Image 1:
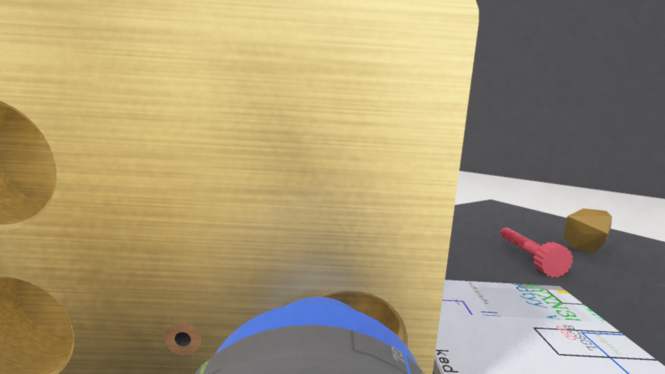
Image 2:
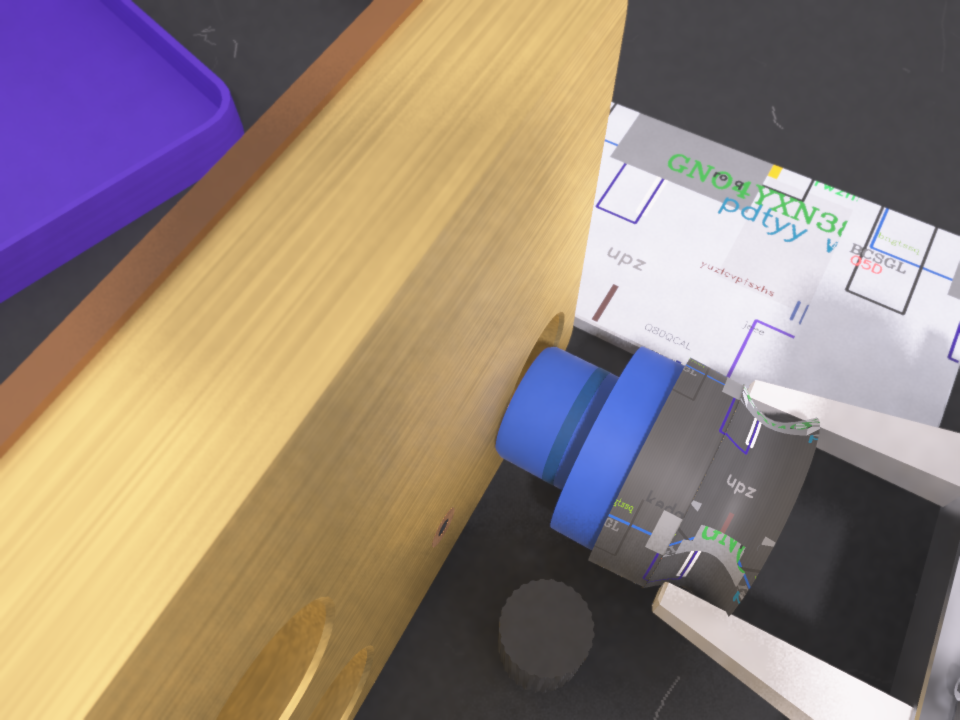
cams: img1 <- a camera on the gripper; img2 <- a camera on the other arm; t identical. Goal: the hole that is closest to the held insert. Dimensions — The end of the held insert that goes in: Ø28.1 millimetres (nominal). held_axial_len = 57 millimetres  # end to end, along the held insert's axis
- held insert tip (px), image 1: (317, 344)
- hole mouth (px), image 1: (348, 344)
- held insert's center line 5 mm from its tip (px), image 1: (317, 358)
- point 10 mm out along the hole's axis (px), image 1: (351, 373)
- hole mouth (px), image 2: (535, 371)
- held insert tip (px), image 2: (524, 399)
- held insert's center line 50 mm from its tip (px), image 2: (732, 505)
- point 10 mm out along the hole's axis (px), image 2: (573, 390)
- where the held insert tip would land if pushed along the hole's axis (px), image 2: (519, 397)
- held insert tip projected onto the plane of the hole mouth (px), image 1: (318, 341)
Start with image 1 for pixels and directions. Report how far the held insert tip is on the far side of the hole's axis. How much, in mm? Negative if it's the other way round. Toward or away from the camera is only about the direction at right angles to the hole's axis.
-1
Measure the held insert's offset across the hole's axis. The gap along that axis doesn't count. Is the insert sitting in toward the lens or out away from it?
in
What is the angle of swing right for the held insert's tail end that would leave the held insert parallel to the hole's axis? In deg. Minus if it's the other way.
+1
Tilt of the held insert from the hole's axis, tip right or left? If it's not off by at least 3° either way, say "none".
none
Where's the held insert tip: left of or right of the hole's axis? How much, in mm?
left, 8 mm
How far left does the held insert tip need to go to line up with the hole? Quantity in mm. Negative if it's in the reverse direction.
-8
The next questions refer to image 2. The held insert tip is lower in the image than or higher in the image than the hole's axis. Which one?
lower
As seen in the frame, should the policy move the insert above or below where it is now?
Above
